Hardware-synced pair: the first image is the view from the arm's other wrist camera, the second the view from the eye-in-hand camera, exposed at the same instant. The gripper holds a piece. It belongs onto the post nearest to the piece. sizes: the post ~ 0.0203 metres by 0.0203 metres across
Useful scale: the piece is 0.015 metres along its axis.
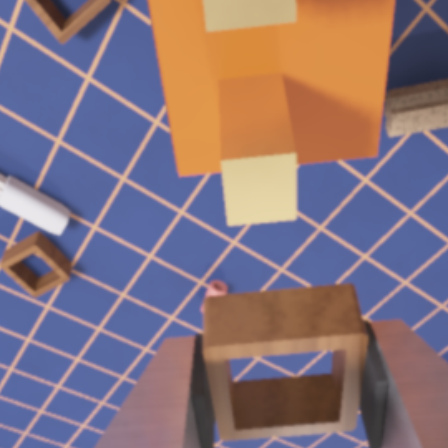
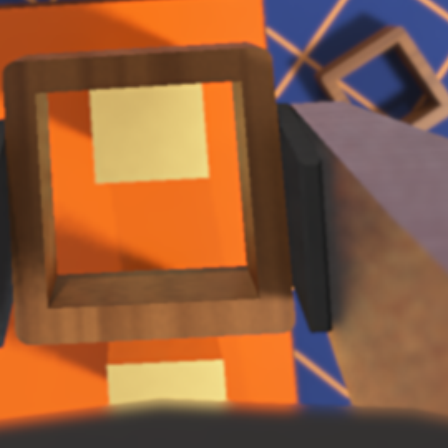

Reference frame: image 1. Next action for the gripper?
It's lined up and straight, so push it straight on.
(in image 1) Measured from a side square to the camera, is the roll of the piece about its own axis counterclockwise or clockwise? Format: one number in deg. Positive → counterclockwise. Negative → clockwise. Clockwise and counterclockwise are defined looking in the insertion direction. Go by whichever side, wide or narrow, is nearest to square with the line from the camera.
-3
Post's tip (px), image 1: (260, 191)
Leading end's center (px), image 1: (280, 342)
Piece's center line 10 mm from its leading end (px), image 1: (284, 376)
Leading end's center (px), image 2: (144, 172)
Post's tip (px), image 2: (147, 122)
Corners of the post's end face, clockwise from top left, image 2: (88, 68), (199, 61), (208, 177), (95, 183)
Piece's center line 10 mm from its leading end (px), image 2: (145, 186)
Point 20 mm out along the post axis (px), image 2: (149, 136)
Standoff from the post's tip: 59.1 mm
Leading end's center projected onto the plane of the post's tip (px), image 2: (142, 119)
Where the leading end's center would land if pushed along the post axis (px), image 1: (264, 193)
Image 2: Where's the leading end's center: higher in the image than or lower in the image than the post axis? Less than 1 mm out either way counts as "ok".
ok
